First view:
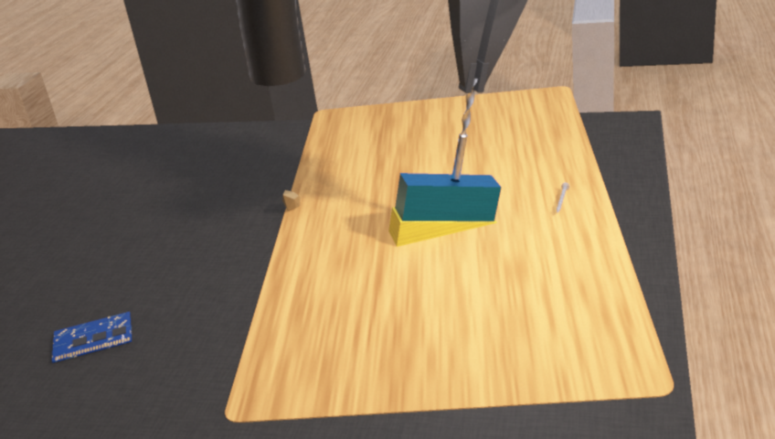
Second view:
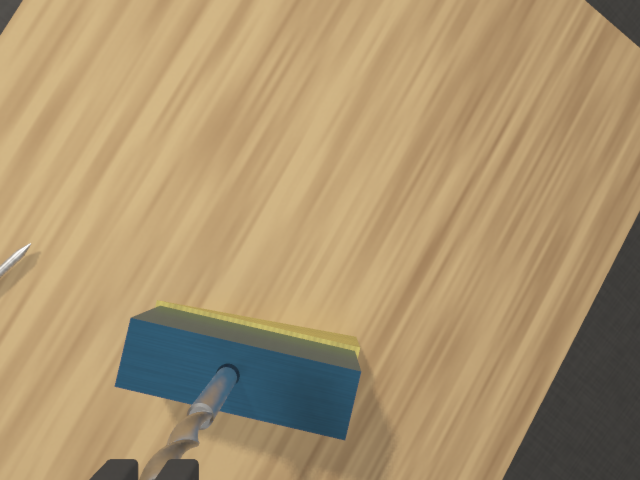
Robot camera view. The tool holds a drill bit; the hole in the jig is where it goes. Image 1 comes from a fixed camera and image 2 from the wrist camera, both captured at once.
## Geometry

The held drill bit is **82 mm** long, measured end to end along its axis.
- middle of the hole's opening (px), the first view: (455, 180)
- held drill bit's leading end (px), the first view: (455, 178)
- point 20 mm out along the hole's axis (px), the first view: (459, 156)
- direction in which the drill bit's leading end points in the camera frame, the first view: [-0.13, 0.89, 0.44]
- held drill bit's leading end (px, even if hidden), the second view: (226, 377)
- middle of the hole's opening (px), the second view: (227, 375)
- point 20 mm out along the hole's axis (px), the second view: (215, 394)
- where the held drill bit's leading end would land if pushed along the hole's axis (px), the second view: (227, 375)
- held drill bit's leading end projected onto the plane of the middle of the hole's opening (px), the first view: (455, 180)

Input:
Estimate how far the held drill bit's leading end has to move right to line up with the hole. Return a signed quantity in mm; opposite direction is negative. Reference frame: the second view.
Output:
0.0

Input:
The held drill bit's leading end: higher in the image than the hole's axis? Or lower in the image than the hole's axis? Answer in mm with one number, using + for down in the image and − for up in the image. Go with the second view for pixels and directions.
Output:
0.1

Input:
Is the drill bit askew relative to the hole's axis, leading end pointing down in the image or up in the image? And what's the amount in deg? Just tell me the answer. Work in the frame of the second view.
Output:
0 degrees

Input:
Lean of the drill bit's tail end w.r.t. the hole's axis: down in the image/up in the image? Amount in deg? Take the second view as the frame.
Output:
0 degrees

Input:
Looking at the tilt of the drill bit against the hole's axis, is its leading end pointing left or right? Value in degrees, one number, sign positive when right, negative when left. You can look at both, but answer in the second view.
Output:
0
